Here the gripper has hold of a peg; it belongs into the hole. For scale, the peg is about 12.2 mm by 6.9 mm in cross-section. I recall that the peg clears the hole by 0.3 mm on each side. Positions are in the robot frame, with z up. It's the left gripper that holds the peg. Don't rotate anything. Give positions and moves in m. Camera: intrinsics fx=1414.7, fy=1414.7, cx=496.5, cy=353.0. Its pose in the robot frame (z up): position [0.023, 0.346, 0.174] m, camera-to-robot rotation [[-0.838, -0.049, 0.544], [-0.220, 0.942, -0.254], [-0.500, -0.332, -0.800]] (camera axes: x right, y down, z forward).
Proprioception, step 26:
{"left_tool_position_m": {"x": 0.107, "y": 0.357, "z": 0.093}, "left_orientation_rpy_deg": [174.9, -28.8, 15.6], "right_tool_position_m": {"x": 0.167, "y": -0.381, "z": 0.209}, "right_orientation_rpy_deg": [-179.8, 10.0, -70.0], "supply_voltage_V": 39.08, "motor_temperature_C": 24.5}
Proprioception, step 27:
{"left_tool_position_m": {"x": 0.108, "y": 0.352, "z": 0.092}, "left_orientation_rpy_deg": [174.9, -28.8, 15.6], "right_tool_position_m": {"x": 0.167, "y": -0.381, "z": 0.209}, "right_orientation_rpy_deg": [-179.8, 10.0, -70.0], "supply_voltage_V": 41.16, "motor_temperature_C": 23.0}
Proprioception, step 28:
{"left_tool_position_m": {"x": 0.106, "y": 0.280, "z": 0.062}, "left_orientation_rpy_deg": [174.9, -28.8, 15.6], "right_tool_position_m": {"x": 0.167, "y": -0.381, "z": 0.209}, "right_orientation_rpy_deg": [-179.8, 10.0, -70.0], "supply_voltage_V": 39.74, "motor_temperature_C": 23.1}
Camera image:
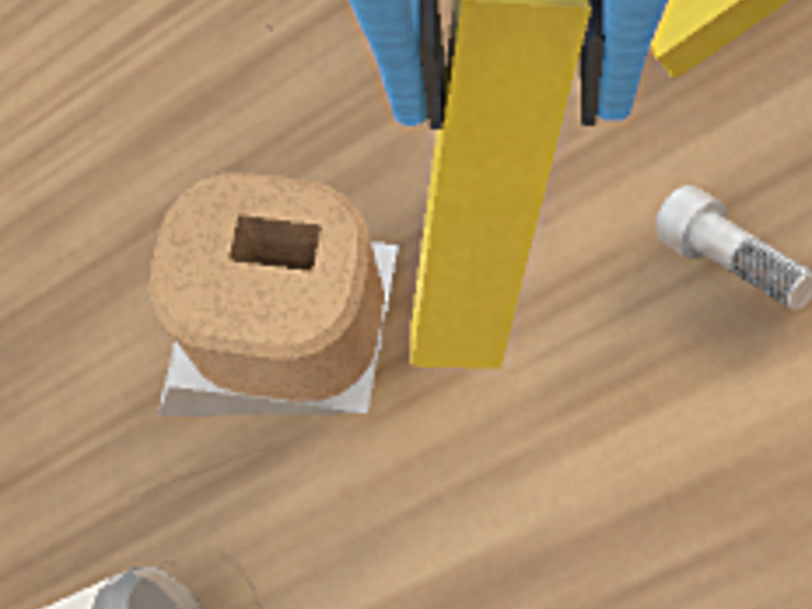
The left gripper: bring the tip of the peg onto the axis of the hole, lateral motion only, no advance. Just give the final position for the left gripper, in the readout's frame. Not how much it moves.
{"x": 0.133, "y": 0.267, "z": 0.077}
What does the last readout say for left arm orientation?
[174.9, -28.8, 15.6]
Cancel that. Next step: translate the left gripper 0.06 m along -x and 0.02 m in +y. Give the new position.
{"x": 0.046, "y": 0.300, "z": 0.062}
